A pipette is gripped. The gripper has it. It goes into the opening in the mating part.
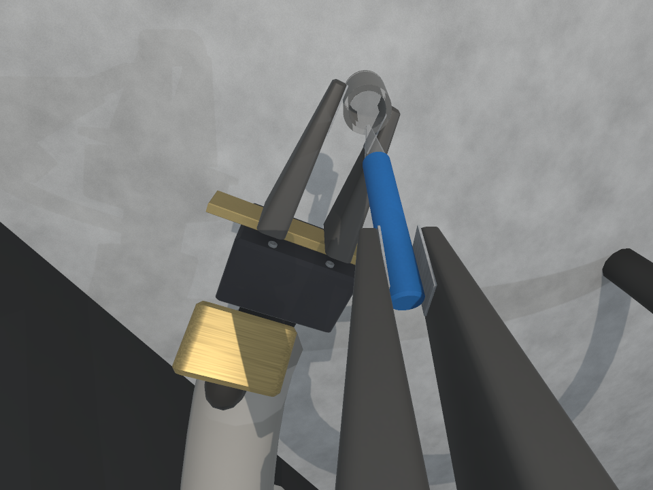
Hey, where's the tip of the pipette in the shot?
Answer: (368, 126)
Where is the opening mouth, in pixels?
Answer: (367, 110)
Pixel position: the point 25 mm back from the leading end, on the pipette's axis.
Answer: (375, 161)
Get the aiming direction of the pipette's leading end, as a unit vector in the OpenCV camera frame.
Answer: [-0.06, -0.80, 0.59]
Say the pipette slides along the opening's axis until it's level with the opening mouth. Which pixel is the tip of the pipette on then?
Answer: (368, 125)
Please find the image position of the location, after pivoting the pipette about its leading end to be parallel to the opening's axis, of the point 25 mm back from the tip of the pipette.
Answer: (372, 147)
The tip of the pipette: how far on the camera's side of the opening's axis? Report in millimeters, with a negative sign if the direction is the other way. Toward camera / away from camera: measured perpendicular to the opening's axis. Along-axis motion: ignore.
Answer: -6.7
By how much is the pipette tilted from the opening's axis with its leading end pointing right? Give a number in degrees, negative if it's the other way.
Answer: -1
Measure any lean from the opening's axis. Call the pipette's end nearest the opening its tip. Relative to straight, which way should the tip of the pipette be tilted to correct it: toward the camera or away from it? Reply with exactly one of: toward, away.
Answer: away
